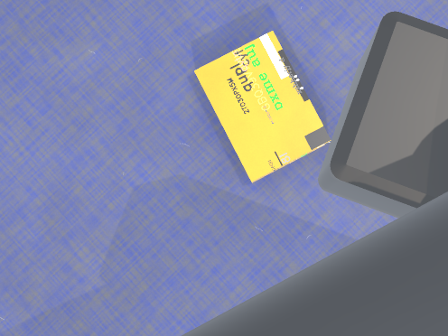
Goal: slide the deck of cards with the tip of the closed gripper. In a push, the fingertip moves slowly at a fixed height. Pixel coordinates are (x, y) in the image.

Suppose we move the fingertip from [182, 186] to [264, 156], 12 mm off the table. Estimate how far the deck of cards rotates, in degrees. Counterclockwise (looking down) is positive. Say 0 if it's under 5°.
22
